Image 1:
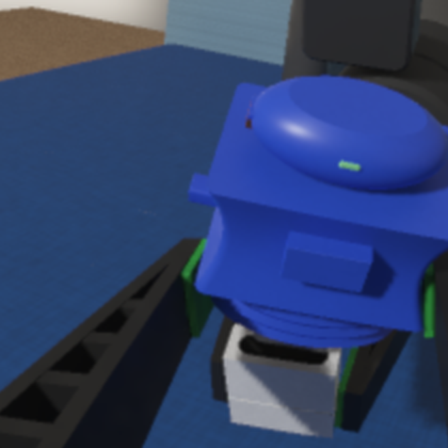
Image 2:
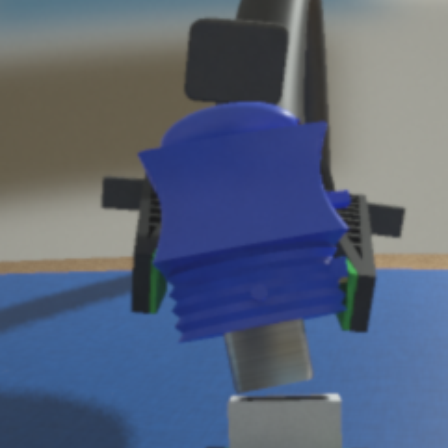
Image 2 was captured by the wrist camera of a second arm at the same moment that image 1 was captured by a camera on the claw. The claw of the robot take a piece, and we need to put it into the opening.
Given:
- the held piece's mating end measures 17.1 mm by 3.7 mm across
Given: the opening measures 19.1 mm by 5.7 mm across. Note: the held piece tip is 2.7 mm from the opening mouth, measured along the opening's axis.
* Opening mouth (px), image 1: (283,349)
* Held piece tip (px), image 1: (292,340)
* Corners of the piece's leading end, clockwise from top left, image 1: (255,326), (331,340), (330,353), (252,339)
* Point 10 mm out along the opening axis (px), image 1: (282,317)
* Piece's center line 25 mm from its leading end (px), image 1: (314,261)
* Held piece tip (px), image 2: (275,386)
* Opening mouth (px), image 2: (284,398)
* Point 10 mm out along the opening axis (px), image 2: (283,350)
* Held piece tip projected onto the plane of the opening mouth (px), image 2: (275,399)
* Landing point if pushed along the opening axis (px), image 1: (292,348)
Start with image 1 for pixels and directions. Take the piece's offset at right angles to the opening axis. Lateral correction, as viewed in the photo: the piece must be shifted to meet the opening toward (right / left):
Left
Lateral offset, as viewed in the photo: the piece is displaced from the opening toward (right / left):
Right
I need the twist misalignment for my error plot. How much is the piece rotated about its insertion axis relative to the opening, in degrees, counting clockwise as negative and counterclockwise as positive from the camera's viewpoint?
5°
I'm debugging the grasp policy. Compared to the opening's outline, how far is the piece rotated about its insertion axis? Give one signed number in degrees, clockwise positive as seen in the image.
-5°
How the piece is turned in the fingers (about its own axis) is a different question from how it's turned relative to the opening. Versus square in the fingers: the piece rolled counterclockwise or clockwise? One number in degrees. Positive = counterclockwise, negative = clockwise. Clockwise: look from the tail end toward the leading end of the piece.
-1
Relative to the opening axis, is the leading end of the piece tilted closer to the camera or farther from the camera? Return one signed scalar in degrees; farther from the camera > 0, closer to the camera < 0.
6
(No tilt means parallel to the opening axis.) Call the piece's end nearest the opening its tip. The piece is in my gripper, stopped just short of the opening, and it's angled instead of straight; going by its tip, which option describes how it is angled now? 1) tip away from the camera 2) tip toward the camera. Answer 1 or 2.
1
